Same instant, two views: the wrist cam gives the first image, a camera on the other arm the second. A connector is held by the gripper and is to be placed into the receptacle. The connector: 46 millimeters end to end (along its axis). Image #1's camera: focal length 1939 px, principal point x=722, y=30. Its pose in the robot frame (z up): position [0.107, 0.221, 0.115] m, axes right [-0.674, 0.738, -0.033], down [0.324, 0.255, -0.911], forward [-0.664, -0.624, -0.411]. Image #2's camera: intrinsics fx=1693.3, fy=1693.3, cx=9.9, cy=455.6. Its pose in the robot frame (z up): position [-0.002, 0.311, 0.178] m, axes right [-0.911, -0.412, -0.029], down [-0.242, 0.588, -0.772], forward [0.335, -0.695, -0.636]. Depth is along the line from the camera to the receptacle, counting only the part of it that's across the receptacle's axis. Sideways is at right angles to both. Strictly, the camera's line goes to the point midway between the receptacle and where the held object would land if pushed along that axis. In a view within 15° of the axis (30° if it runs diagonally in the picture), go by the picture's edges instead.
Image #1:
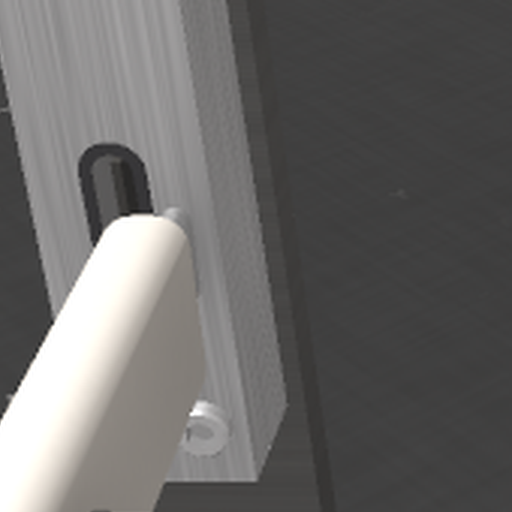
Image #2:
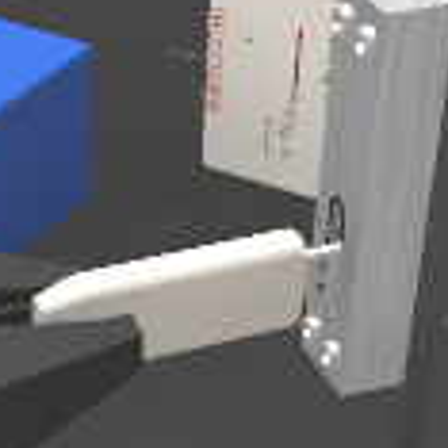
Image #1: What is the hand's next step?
Tilt the connector's tail end 2 degrees to the left, pivoting on its tip. Move the connector 5.7 mm to the left. Then slide it straight in.

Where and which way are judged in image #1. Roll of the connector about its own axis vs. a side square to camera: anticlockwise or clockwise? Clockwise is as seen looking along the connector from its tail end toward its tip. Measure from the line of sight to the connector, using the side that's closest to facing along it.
anticlockwise
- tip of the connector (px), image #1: x=180, y=253
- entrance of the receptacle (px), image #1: x=118, y=207
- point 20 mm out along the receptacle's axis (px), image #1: x=24, y=357
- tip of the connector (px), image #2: x=338, y=267
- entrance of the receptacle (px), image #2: x=335, y=230
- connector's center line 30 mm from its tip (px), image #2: x=146, y=309
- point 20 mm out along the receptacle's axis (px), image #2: x=207, y=254
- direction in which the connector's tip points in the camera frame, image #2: [0.95, -0.23, 0.23]
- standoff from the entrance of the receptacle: 1.4 mm
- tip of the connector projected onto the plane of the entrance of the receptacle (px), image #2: x=347, y=265
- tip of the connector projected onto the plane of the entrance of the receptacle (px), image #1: x=185, y=244

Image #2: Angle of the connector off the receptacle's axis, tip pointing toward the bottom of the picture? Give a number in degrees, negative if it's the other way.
-1
